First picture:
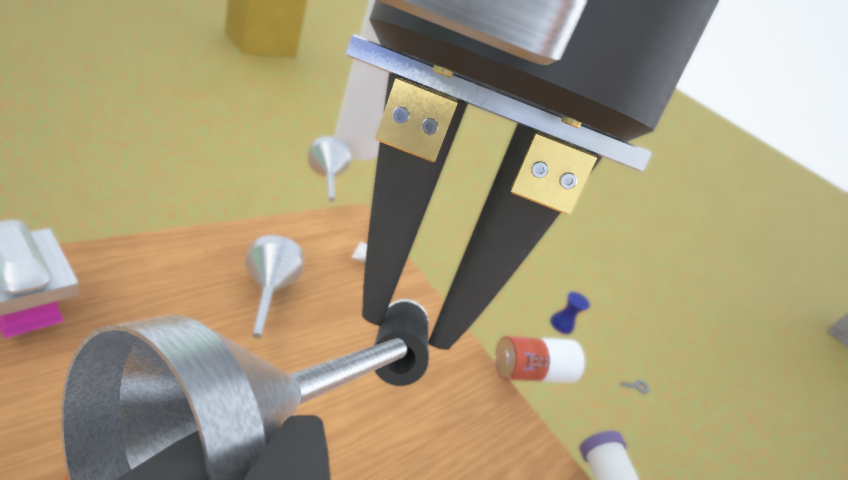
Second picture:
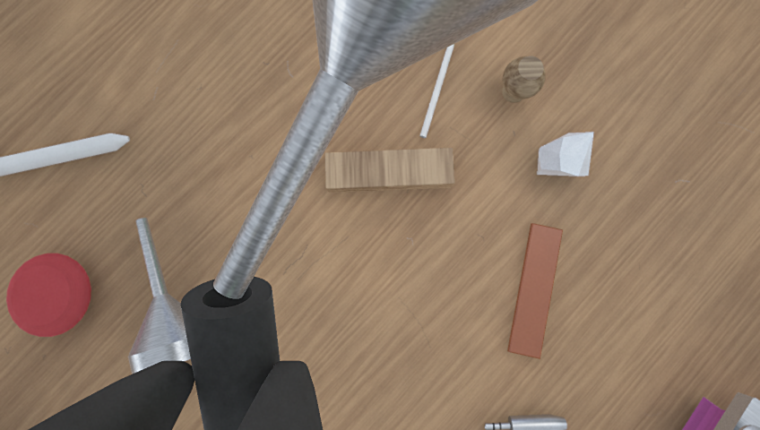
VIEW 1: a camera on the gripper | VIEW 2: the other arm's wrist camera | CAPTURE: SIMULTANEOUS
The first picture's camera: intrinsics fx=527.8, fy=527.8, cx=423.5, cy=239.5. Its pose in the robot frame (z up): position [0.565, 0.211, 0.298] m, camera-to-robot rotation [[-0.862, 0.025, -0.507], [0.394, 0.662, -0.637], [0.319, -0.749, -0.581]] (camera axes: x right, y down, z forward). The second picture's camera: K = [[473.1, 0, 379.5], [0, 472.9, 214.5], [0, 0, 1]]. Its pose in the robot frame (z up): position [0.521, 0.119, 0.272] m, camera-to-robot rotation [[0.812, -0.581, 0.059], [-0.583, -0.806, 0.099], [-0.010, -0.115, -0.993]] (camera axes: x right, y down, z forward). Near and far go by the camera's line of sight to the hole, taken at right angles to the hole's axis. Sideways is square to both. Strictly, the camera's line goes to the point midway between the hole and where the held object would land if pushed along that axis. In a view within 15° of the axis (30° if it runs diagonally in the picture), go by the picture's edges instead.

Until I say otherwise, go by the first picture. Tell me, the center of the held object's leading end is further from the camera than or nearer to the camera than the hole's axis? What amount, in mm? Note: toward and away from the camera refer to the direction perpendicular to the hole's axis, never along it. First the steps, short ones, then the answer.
The first picture: tip at (398, 348), hole at (400, 359)
The second picture: tip at (228, 289), hole at (227, 295)
Let g be the gap along the axis, d the offset away from the first picture's camera, and s the offset to the right in the first picture
s ≈ -1.0 mm
In the first picture it looks -3.0 mm out along the axis: 0.38 g + 0.92 d + 0.01 s = -3.0
In the second picture it looks 1.1 mm out along the axis: 0.89 g + 0.46 d + 0.06 s = 1.1
Solving: g = 3.8 mm, d = -4.8 mm
Answer: 4.8 mm nearer
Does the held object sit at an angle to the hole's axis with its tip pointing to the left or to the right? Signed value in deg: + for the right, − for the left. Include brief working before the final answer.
Tip at (398, 348)
50 mm back along its center line: (260, 402)
If it were straight, that would be at (383, 444)
The difference has a component of 132.4 px to the left
At about 5.06 px/mm, that's 132.4 / 5.06 = 26.2 mm
Its rear end leans asin(26.2 / 50) = 32° that way, so its tip points to the right
Answer: 32
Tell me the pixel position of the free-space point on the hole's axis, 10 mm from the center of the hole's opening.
(398, 373)
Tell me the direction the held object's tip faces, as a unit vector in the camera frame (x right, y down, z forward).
[0.52, -0.05, 0.85]
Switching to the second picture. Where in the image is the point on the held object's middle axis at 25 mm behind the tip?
(291, 170)
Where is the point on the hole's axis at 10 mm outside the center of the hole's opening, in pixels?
(220, 247)
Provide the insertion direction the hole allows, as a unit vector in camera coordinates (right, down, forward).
[0.02, 0.94, 0.34]
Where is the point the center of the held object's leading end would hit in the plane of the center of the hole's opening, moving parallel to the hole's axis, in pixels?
(231, 307)
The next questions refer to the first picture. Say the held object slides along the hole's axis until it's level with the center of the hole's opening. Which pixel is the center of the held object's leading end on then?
(398, 343)
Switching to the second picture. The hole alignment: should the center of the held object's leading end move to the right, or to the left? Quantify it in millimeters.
0.3 mm left
